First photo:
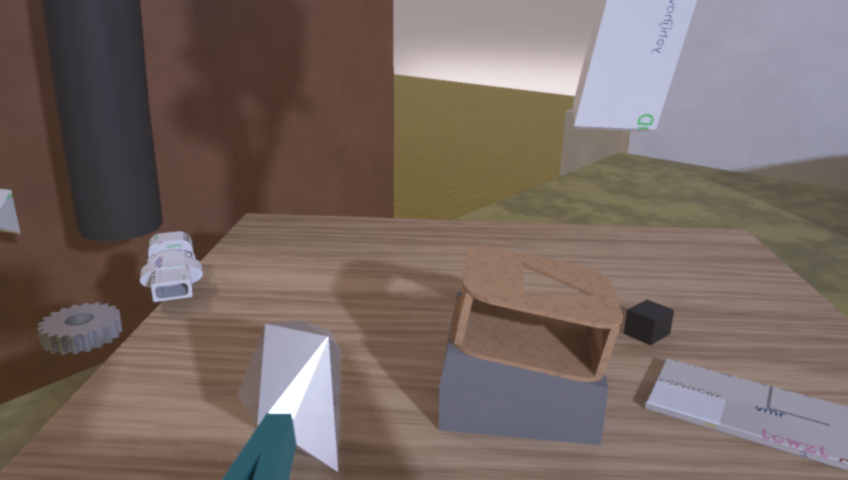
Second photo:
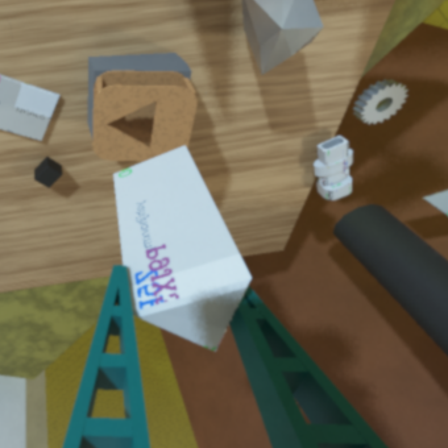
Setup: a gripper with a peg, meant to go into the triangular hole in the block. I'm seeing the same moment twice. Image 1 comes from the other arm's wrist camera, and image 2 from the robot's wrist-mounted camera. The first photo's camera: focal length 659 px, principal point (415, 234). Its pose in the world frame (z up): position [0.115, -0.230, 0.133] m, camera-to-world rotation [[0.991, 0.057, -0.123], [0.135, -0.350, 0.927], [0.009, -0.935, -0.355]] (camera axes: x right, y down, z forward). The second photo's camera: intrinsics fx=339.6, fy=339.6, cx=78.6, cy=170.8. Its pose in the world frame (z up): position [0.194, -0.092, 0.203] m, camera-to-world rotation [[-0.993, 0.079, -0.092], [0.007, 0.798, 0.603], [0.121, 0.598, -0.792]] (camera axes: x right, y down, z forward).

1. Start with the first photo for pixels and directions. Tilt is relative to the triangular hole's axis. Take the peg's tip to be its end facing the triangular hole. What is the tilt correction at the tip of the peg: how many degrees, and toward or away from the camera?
5° toward the camera
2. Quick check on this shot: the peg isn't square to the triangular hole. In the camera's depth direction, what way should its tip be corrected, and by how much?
Toward the camera, 5°
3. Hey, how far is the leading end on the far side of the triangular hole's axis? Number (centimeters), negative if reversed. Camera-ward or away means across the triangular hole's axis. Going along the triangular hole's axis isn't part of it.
-1.37
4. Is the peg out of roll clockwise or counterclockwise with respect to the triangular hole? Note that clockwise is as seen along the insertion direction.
clockwise
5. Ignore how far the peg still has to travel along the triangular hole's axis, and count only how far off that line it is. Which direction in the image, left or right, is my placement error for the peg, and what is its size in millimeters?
Right, 2.1 mm
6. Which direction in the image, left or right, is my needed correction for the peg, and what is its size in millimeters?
Left, 2.1 mm
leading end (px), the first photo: (599, 122)
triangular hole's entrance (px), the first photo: (547, 284)
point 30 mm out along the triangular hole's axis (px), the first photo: (567, 214)
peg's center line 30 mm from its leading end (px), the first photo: (624, 31)
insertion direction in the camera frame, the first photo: [-0.18, 0.91, 0.37]
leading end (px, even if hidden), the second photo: (155, 175)
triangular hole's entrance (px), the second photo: (137, 125)
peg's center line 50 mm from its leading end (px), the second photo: (181, 263)
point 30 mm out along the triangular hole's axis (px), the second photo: (142, 152)
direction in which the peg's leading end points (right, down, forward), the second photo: [0.03, -0.54, 0.84]
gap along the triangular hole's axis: 6.84 cm
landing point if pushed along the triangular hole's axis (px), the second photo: (140, 104)
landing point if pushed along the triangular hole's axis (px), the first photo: (549, 299)
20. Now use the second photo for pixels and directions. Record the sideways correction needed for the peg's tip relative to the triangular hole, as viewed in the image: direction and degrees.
Right, 2°
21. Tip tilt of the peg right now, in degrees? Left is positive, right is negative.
+2°
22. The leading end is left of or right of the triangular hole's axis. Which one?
right
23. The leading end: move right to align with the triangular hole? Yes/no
no
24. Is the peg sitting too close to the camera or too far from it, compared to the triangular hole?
Too close
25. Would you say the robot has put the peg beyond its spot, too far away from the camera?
No
